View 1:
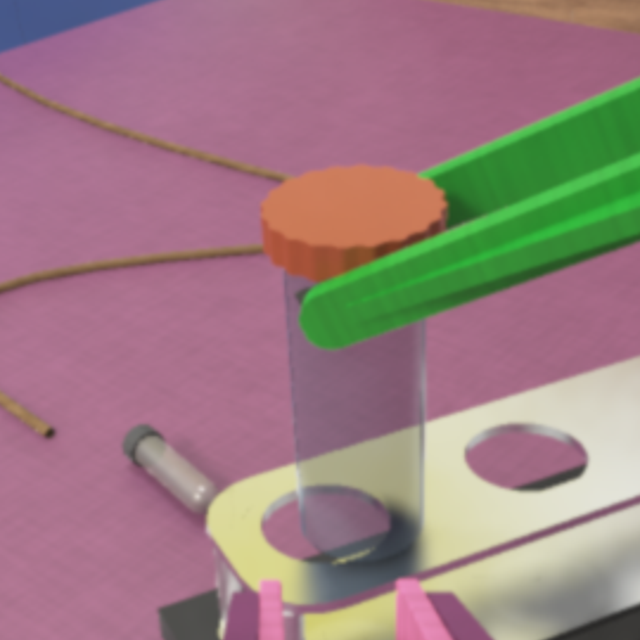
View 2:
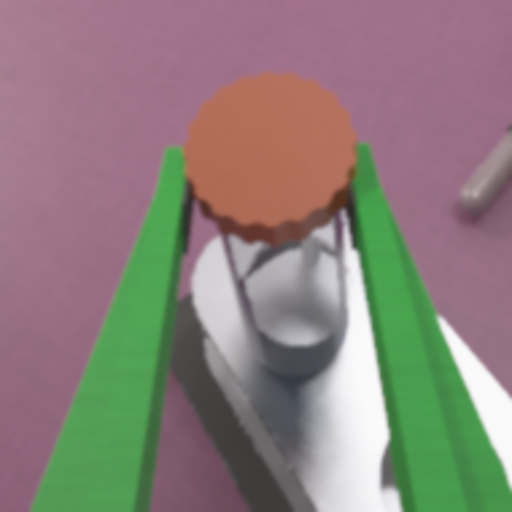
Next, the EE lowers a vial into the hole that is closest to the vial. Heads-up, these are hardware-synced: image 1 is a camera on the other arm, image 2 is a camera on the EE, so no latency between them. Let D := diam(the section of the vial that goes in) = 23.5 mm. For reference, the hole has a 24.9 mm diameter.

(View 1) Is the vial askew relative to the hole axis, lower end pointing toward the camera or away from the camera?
away
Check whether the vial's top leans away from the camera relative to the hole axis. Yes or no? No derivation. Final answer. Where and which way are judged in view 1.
no
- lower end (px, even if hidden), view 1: (361, 523)
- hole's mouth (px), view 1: (325, 522)
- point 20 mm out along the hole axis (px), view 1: (321, 435)
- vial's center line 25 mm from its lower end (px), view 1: (358, 416)
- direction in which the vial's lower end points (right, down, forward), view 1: [0.07, 0.79, 0.61]
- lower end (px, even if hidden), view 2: (296, 318)
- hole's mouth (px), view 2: (298, 285)
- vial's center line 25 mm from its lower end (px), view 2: (287, 262)
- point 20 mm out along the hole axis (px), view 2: (295, 241)
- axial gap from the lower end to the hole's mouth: 1 mm
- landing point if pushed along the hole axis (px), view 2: (296, 319)
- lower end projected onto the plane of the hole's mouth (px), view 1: (362, 526)
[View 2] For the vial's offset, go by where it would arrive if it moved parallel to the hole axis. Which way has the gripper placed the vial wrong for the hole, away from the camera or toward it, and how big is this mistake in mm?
Toward the camera, 7 mm.
